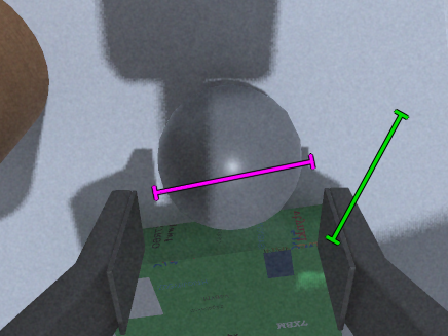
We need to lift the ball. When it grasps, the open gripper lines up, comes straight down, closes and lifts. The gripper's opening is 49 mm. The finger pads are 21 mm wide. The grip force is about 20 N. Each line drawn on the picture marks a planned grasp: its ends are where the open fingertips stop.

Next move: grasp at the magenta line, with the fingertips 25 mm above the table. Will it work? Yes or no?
Yes
